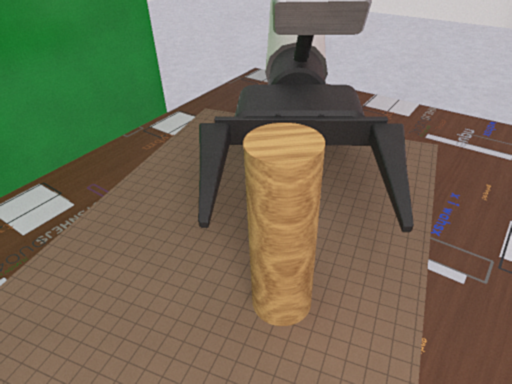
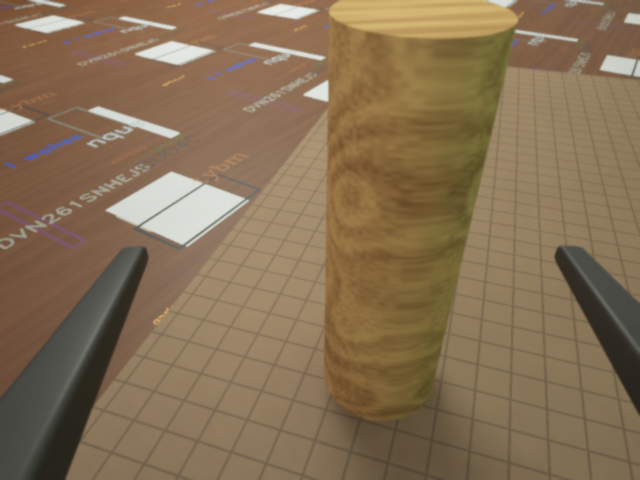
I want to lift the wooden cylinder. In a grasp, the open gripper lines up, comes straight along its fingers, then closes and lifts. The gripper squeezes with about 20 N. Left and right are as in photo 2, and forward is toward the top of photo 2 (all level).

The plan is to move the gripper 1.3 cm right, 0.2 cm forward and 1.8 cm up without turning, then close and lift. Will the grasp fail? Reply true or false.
false
